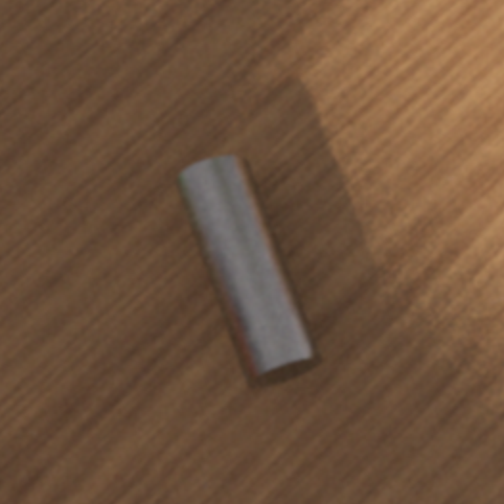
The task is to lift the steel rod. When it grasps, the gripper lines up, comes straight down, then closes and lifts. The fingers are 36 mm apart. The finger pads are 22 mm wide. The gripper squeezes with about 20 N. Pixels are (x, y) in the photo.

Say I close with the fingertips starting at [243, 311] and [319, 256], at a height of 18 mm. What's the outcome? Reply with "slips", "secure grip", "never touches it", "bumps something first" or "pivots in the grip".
bumps something first
